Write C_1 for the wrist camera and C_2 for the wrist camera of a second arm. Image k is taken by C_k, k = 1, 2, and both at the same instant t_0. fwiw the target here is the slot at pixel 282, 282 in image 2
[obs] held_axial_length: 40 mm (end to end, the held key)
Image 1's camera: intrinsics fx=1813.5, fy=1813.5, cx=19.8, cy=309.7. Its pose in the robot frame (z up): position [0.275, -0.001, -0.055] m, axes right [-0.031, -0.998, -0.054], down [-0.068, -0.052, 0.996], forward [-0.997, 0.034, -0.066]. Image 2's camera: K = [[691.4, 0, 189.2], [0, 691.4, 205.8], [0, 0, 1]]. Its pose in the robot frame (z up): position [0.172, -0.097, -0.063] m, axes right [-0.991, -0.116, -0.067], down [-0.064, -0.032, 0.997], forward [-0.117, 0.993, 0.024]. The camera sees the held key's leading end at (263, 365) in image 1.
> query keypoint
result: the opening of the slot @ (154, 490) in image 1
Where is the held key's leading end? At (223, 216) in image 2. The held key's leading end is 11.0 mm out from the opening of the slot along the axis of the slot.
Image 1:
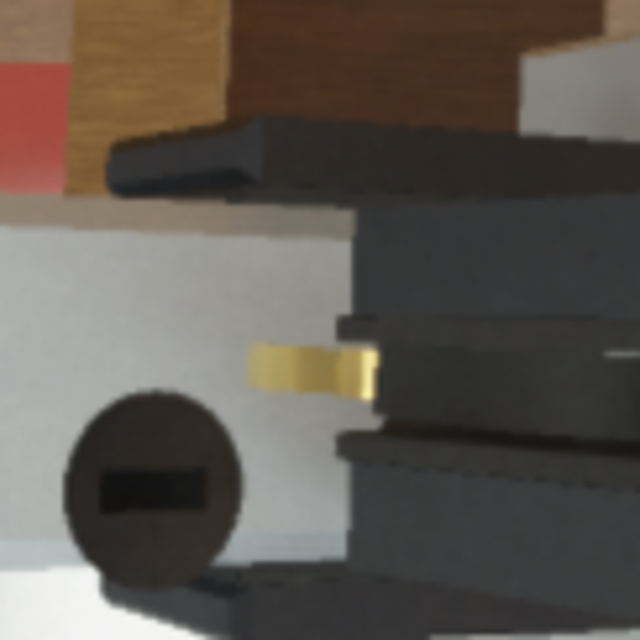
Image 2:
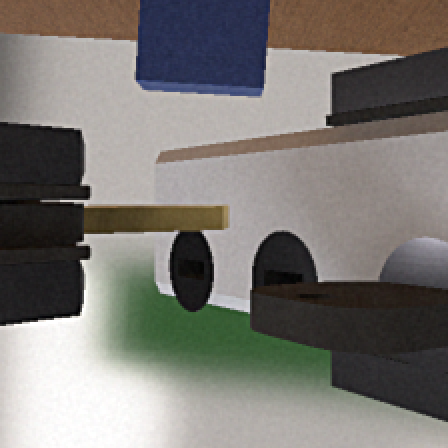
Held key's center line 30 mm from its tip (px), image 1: (593, 390)
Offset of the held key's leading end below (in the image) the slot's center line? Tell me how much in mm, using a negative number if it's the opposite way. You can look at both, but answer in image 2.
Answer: -8.8
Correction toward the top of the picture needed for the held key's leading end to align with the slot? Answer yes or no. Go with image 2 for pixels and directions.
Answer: No
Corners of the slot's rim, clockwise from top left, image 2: (264, 269), (303, 274), (303, 297), (264, 290)
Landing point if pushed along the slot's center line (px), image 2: (292, 215)
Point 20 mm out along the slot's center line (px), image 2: (150, 292)
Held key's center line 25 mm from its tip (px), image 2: (27, 220)
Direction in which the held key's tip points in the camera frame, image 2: [0.83, -0.01, 0.55]
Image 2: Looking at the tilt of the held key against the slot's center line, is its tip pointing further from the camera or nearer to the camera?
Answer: Further
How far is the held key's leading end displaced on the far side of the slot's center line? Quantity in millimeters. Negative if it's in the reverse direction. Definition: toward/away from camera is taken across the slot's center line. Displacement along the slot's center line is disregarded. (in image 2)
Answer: -2.8
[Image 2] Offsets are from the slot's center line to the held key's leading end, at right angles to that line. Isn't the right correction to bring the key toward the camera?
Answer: No
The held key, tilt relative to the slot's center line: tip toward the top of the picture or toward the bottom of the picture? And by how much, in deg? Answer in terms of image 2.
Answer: Up, 1°
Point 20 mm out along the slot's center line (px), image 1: (307, 522)
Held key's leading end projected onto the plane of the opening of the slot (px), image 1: (183, 360)
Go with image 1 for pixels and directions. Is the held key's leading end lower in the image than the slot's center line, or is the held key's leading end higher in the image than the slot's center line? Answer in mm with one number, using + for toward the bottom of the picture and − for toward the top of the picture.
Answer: -9.2
